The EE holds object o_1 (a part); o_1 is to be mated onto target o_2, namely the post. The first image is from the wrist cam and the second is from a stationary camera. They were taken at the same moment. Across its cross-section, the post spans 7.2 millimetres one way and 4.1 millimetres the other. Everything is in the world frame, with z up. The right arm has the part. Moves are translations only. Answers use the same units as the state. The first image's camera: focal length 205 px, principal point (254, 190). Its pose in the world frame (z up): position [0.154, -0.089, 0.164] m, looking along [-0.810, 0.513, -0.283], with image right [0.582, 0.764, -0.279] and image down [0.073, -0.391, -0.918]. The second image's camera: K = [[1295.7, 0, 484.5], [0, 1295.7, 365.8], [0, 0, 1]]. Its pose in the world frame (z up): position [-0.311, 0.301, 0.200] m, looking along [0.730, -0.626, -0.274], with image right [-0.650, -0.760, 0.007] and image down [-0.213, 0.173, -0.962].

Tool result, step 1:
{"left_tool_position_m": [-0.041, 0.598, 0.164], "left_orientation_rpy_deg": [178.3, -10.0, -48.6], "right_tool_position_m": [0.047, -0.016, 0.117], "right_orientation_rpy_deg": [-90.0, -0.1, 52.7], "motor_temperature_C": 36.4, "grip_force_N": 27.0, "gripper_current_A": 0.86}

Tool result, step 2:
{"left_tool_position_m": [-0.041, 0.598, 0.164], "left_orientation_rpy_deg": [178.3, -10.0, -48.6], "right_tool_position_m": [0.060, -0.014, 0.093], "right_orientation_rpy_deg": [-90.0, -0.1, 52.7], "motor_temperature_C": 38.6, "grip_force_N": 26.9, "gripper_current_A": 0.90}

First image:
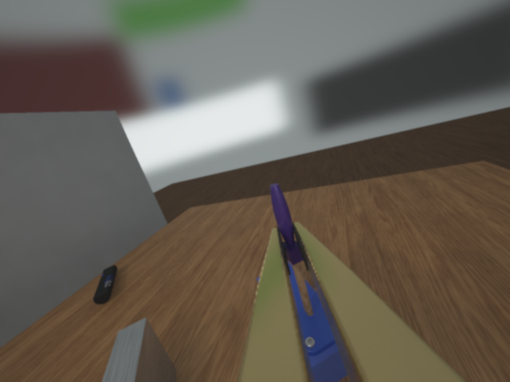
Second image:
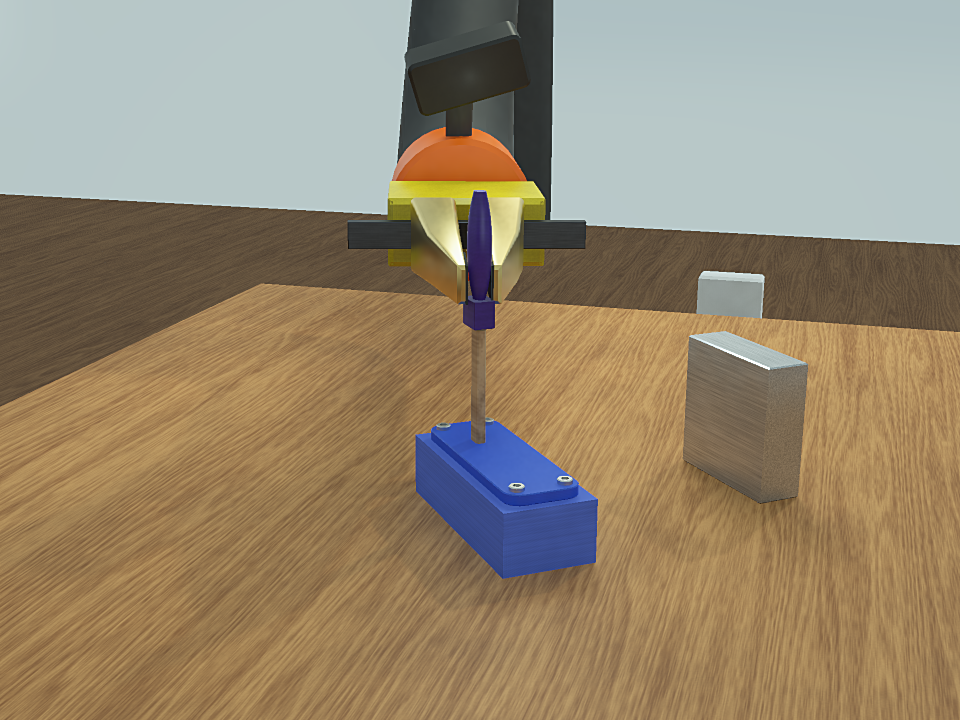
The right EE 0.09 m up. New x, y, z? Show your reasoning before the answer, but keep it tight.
Now at [0.060, -0.014, 0.093]
Move by [0.000, 0.000, 0.090]
x: 0.060 + 0.000 = 0.060
y: -0.014 + 0.000 = -0.014
z: 0.093 + 0.090 = 0.183
So: [0.060, -0.014, 0.183]
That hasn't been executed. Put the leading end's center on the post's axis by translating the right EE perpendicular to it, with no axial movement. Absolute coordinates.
[0.060, -0.014, 0.093]
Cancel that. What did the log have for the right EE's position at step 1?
[0.047, -0.016, 0.117]
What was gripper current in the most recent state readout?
0.90 A
